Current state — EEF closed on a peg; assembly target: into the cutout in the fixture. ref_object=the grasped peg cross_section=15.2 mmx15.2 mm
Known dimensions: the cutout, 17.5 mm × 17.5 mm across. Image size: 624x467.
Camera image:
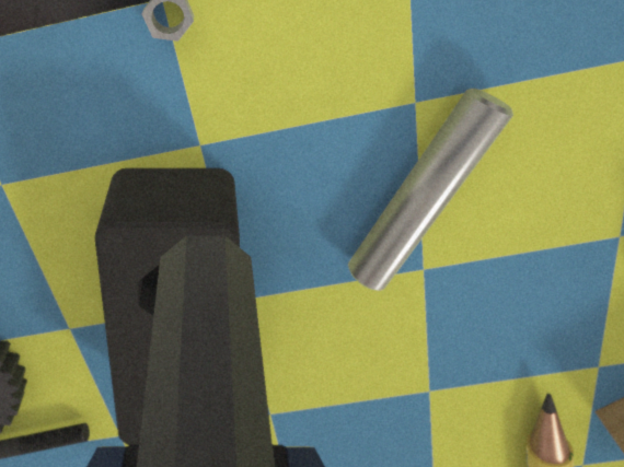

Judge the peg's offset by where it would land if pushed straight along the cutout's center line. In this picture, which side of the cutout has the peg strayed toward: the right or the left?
It has strayed toward the right.
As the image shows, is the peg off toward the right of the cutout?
Yes
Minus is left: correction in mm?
-5.8 mm
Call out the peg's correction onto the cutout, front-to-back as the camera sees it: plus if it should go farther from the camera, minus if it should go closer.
+27.9 mm
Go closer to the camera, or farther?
Farther.
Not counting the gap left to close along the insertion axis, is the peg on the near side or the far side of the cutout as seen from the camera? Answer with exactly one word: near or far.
near
